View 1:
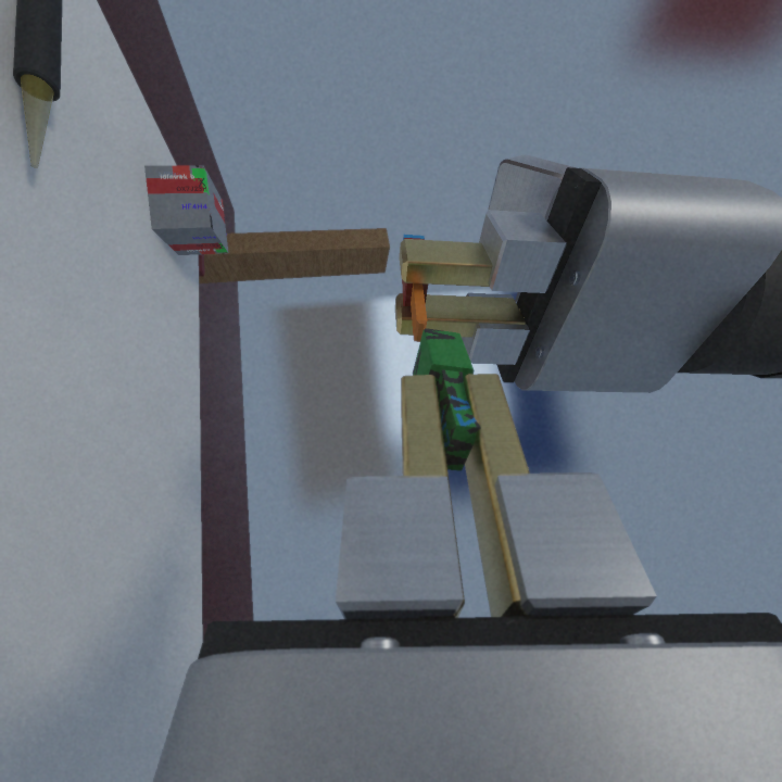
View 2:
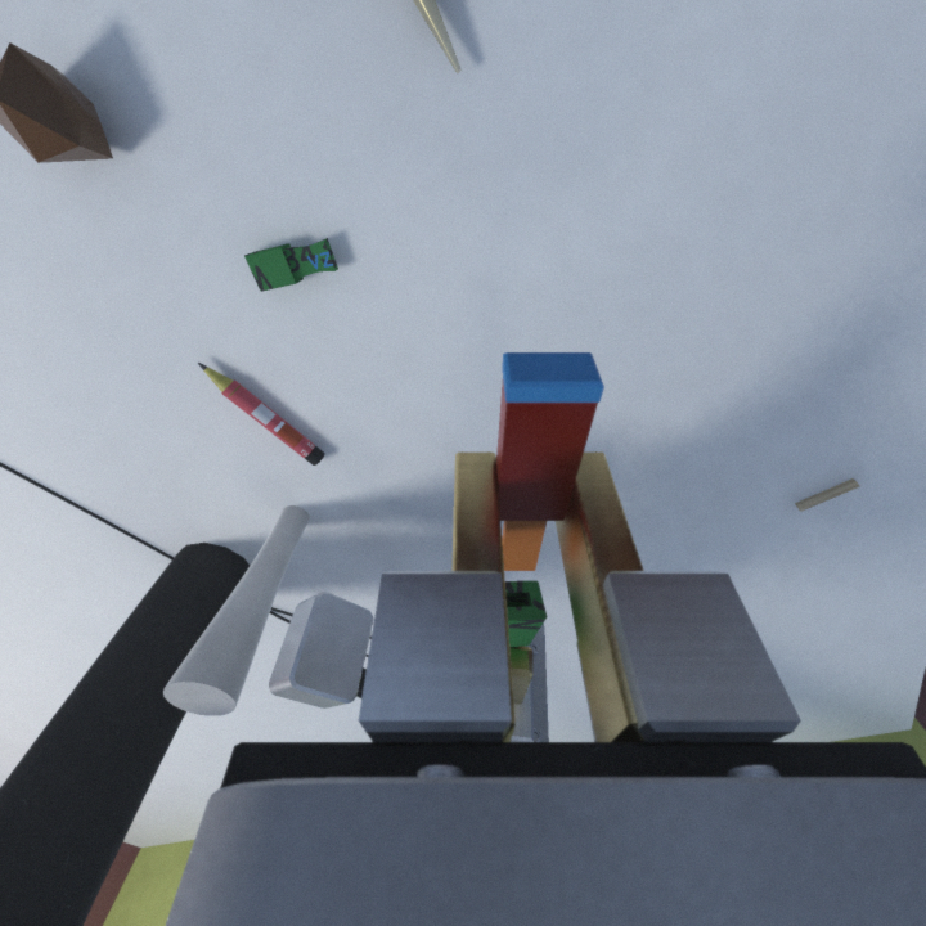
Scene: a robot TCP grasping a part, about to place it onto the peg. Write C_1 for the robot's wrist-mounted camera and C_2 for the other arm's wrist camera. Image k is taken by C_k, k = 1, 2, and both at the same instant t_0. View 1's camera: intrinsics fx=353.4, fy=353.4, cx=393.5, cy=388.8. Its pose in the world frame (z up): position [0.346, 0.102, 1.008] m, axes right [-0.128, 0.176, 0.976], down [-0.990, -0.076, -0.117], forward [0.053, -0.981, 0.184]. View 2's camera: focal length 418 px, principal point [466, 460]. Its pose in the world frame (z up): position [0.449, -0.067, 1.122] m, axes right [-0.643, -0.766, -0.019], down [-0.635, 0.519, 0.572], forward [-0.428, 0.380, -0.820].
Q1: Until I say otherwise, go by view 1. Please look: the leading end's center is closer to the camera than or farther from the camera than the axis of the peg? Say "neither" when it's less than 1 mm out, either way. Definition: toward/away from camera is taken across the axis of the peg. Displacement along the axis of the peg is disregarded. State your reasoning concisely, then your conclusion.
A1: View 1: leading end at [435, 354], peg at [420, 332]
View 2: leading end at [513, 599], peg at [517, 566]
Let g be the gap along the axis, d the offset away from view 1's camera, and s the offset to the right in view 1
s ≈ 4.2 mm
In view 1 it looks 7.5 mm out along the axis: 0.6 g + 0.8 d - 0.02 s = 7.5
In view 2 it looks 0.7 mm across the axis (right is positive): 1.0 d = 0.7
Solving: g = 11.7 mm, d = 0.7 mm
Answer: neither
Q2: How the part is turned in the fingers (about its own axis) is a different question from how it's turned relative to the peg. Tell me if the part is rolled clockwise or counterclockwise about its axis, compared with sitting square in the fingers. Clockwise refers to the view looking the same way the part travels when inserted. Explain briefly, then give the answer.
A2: Across its leading end, its midline runs from [417, 351] to [453, 356]
Square in the fingers, that would run from [417, 355] to [453, 353]
So it's rolled about 11° clockwise
Answer: clockwise
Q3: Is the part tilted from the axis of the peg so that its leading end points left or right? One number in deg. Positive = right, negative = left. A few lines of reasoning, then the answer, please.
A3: Leading end at [435, 354]
30 mm back along its center line: [450, 415]
If it were straight, that would be at [445, 425]
The difference has a component of 6.1 px right
At about 3.78 px/mm, that's 6.1 / 3.78 = 1.6 mm
Its rear end leans asin(1.6 / 30) = 3° that way, so its leading end points left
Answer: -3
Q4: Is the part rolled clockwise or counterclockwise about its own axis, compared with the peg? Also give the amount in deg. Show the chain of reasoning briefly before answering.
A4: Across its leading end, its midline runs from [417, 351] to [453, 356]
Matched to the peg, that would run from [417, 353] to [453, 355]
So it's rolled about 6° clockwise
Answer: 6° clockwise
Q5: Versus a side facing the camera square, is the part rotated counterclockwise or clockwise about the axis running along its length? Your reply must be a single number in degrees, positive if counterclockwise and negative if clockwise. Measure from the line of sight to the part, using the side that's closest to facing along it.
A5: -26
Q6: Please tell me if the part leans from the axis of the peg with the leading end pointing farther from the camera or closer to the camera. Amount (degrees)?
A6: 8° farther
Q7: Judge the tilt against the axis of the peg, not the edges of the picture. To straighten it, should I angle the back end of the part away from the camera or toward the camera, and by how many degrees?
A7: Away from the camera, 8 degrees
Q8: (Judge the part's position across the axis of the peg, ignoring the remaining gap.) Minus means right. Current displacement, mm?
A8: -4.2 mm
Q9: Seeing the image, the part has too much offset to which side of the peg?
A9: The right
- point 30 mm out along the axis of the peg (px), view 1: [426, 394]
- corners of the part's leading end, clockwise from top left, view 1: [423, 327], [461, 332], [445, 378], [411, 374]
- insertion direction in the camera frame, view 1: [-0.01, -0.72, 0.70]
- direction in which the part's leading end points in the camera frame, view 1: [-0.04, -0.61, 0.79]
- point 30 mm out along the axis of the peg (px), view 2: [509, 612]
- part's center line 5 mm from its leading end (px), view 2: [510, 607]
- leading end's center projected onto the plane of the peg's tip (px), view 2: [517, 580]
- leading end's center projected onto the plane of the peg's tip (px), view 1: [432, 332]
